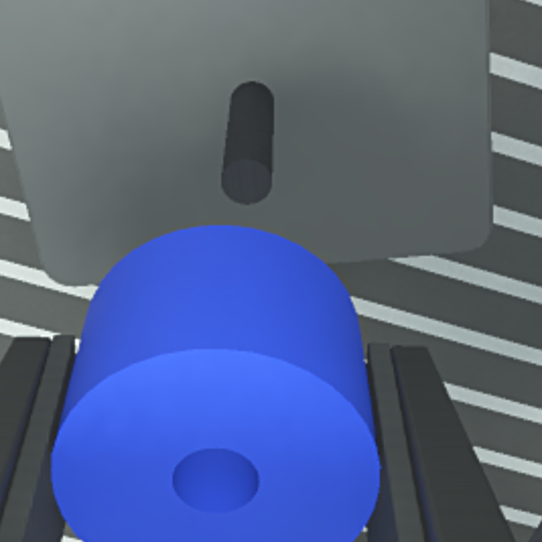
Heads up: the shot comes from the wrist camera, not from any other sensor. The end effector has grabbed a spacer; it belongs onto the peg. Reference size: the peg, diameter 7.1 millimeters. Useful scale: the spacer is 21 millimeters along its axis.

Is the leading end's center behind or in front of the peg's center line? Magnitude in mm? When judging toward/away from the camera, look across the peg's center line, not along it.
Behind, 0.8 mm

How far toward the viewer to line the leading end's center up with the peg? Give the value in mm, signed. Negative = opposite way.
0.8

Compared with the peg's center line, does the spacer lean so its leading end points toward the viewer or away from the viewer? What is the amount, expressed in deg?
0 degrees

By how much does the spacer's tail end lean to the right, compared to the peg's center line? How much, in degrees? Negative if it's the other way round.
1

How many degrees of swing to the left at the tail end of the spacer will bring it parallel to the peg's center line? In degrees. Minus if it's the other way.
1
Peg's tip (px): (246,182)
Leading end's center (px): (222,342)
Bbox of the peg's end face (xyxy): [220, 159, 272, 204]
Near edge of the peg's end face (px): (248,159)
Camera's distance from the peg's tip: 14.4 cm
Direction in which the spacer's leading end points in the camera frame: [0.00, -0.48, 0.88]
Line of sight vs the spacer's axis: 37 degrees
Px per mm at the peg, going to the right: 7.3
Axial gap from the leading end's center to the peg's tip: 35.5 mm
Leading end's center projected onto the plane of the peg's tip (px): (236,186)
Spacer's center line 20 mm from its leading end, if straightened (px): (210,475)
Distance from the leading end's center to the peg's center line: 1.5 mm
